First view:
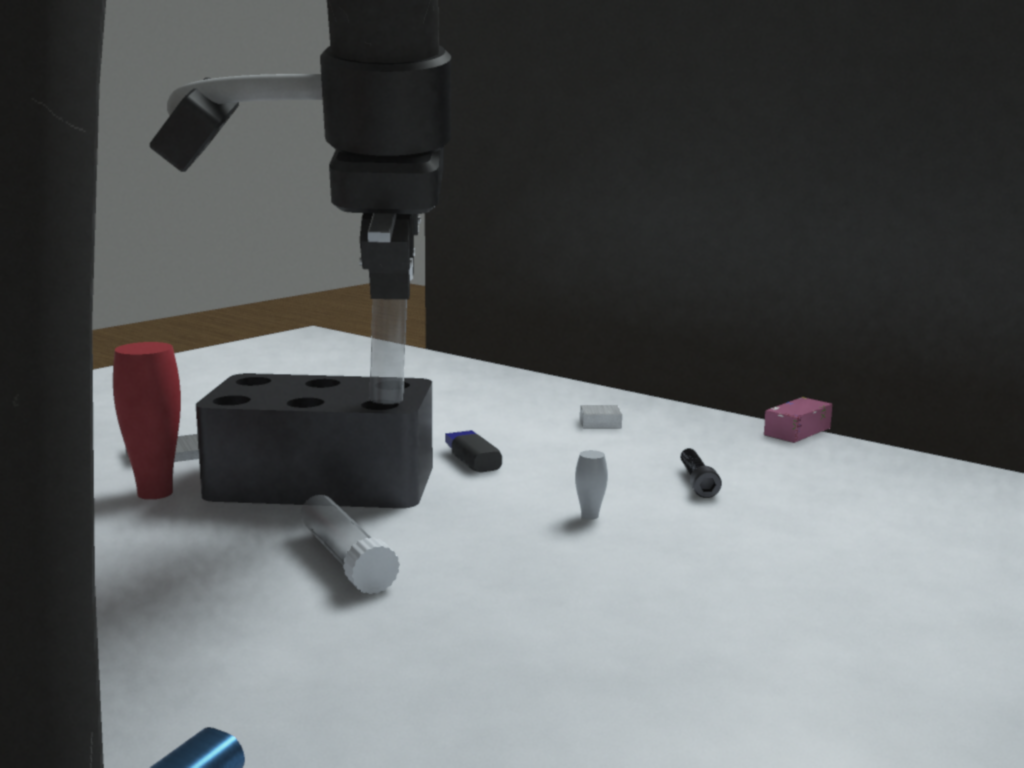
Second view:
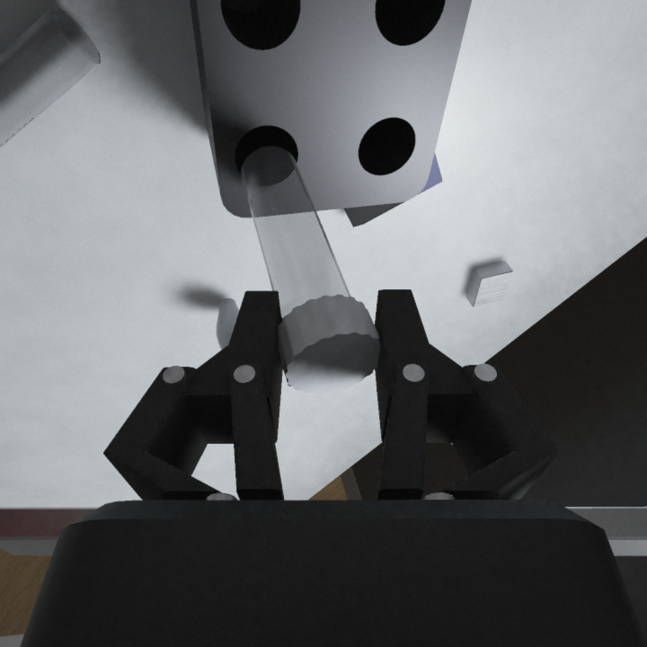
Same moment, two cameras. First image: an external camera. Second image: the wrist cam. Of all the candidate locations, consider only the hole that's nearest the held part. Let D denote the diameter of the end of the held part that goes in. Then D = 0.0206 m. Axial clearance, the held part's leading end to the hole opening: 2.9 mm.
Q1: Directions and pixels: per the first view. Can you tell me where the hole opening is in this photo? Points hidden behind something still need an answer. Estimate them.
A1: (379, 404)
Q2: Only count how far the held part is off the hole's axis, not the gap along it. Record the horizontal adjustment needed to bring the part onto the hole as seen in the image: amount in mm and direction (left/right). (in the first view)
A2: 4 mm left
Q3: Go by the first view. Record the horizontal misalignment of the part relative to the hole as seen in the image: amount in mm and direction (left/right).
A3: 4 mm right
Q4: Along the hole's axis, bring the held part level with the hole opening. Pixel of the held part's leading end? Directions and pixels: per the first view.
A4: (386, 404)
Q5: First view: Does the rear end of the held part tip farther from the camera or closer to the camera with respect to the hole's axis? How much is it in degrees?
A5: 0°
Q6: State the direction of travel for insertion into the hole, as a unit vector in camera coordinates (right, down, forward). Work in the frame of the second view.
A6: [-0.25, -0.73, 0.64]
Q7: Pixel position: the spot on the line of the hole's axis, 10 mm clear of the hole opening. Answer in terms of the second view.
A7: (272, 171)
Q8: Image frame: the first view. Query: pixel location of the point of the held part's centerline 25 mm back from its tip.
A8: (387, 360)
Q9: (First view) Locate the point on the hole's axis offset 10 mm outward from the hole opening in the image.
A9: (379, 389)
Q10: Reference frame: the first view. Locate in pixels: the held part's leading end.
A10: (386, 400)
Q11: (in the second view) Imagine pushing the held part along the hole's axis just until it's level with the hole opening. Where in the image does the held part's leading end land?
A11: (267, 167)
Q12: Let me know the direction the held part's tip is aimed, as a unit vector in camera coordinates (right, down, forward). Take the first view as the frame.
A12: [-0.06, 0.97, 0.25]
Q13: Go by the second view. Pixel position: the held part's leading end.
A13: (269, 171)
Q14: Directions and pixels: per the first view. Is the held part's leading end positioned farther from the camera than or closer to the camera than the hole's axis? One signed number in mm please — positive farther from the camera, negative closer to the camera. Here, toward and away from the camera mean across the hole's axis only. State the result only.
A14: -1
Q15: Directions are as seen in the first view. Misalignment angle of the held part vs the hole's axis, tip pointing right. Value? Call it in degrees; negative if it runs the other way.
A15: -3
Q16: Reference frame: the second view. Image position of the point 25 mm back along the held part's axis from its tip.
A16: (283, 213)
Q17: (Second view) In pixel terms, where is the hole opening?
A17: (267, 157)
